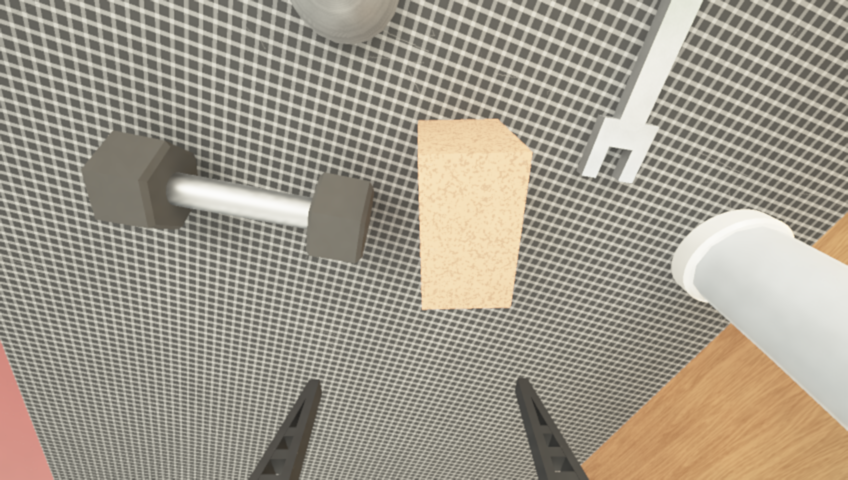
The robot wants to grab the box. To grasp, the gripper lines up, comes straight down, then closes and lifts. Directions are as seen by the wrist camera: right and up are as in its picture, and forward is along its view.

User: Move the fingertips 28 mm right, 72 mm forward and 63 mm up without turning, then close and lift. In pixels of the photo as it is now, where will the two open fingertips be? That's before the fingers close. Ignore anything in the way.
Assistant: (401, 233) and (529, 234)

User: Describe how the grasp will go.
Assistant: It's held firmly, and lifts cleanly.

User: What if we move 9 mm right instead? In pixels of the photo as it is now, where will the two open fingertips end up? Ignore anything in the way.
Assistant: (343, 386) and (538, 385)

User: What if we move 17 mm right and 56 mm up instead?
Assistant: (362, 246) and (557, 246)
